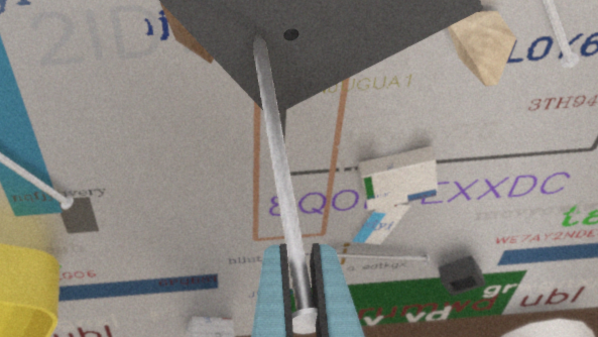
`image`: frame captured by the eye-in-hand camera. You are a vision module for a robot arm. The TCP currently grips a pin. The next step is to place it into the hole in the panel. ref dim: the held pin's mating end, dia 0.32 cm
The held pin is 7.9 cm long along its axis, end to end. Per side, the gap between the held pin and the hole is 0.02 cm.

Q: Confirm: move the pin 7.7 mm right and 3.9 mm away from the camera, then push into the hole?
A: Not yet. Tilt the pin's rear end 3° away from the camera, pivoting on its tip. Then make that move, and slide it straight in.
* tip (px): (257, 31)
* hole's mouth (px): (291, 34)
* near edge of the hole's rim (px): (290, 28)
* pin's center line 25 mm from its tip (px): (270, 107)
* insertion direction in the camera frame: [-0.07, -0.86, 0.51]
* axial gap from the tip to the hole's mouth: 1.0 mm
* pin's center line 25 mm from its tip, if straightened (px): (268, 111)
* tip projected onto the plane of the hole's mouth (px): (256, 28)
